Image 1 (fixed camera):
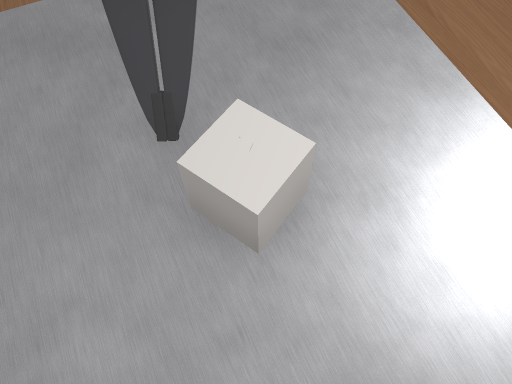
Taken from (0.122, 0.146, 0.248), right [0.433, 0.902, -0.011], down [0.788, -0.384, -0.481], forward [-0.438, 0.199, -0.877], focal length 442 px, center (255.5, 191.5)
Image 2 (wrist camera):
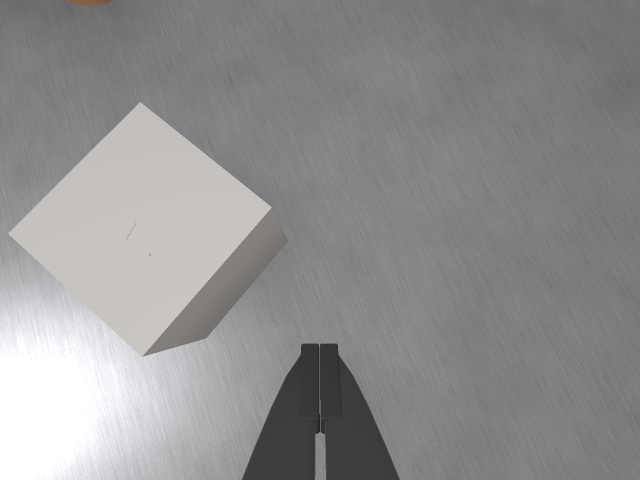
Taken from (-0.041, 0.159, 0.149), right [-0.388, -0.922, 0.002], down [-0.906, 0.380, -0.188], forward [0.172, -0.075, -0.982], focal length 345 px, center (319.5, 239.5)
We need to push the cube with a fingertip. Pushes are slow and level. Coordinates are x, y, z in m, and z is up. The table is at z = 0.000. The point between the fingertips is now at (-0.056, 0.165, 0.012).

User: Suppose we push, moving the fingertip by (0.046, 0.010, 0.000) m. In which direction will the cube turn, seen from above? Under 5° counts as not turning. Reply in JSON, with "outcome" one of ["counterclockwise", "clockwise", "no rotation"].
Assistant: {"outcome": "counterclockwise"}
